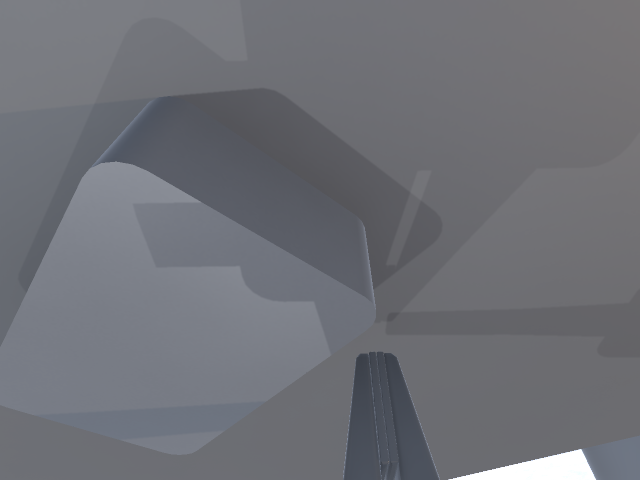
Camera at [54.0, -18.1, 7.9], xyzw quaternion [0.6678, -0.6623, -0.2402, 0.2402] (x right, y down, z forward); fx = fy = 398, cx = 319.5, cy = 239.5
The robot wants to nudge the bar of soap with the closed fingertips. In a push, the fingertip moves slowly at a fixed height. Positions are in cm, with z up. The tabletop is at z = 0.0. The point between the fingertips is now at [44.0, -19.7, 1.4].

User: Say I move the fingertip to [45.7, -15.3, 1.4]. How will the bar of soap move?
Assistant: It slides along with almost no turn.
